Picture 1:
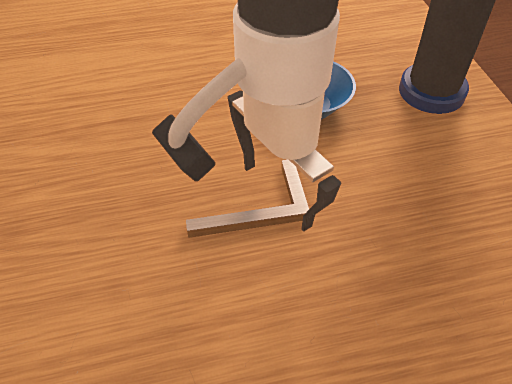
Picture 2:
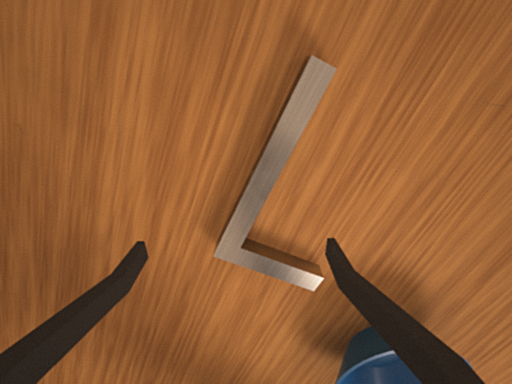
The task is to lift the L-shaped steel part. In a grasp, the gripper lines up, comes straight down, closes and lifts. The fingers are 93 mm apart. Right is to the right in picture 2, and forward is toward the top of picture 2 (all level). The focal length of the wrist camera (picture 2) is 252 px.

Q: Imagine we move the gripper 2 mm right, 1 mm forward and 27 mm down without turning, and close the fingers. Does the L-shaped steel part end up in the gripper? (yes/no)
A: no

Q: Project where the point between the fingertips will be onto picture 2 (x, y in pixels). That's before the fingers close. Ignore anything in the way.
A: (242, 218)

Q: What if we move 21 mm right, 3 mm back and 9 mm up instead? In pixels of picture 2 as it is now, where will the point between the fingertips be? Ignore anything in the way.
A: (278, 264)

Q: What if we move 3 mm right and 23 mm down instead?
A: (244, 223)

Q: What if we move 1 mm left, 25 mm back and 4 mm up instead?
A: (235, 289)

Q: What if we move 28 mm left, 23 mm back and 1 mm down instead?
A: (188, 280)
